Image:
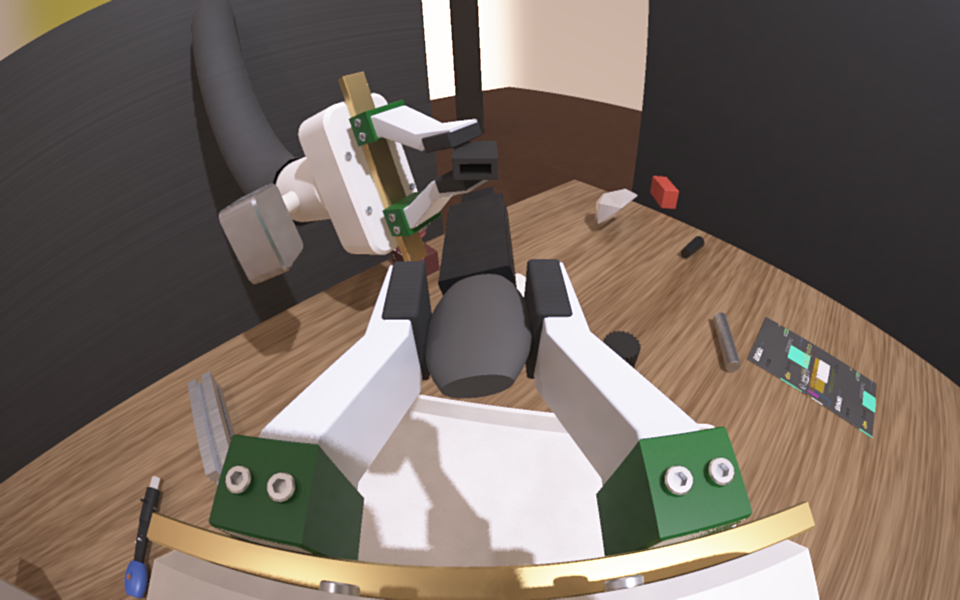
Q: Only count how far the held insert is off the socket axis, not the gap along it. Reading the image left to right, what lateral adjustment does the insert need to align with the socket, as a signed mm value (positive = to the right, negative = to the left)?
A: -2 mm
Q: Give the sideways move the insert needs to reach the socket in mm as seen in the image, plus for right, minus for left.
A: -2 mm
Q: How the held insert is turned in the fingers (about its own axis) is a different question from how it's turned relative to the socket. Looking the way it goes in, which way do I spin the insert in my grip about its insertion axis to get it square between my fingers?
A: Clockwise
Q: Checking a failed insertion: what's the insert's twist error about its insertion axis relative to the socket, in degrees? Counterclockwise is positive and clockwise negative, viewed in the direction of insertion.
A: 16°
